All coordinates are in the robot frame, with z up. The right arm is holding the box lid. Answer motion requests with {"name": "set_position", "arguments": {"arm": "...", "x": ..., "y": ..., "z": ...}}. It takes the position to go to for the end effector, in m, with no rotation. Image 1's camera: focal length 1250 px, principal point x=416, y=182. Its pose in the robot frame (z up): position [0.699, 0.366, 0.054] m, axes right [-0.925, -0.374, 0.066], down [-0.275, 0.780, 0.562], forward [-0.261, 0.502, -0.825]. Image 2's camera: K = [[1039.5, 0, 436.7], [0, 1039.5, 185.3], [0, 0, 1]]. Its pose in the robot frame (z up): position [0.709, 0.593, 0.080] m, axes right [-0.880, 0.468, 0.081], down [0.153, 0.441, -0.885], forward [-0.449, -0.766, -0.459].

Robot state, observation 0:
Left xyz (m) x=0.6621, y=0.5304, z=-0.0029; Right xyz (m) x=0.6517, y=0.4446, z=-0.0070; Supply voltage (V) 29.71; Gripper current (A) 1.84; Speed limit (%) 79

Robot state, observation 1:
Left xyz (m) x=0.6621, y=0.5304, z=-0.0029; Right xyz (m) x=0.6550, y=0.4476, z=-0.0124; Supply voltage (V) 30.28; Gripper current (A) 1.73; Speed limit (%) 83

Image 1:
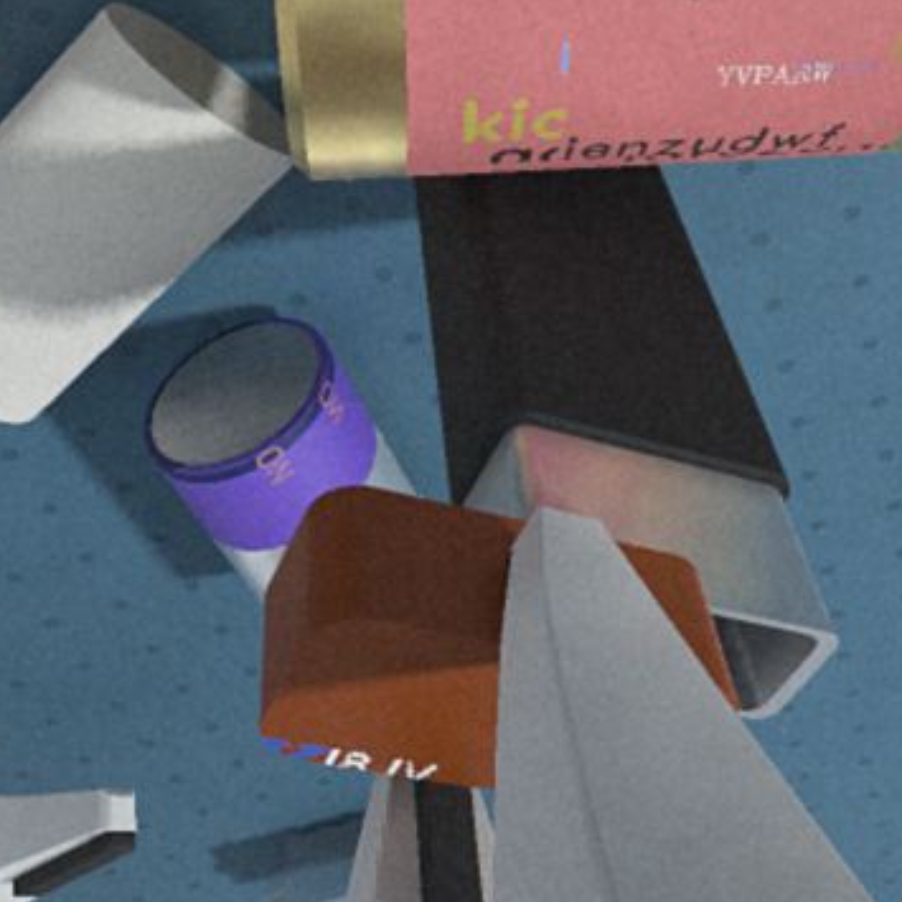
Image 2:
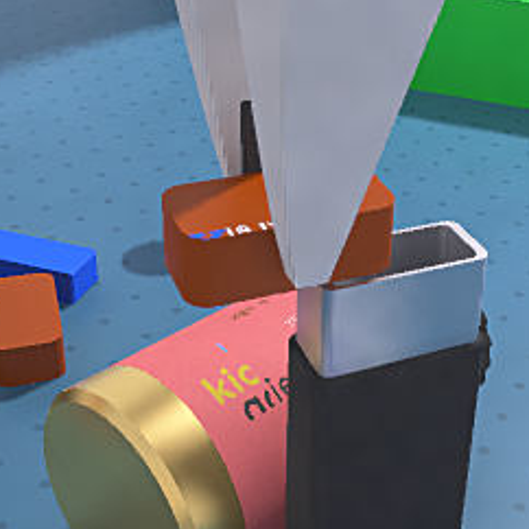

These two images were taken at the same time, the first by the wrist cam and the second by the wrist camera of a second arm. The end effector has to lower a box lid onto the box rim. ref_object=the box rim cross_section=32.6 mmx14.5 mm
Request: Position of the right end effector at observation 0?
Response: x=0.6517, y=0.4446, z=-0.0070
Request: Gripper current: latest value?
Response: 1.73 A
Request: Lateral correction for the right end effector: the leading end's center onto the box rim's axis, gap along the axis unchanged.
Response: {"name": "set_position", "arguments": {"arm": "right", "x": 0.6347, "y": 0.4515, "z": -0.0124}}
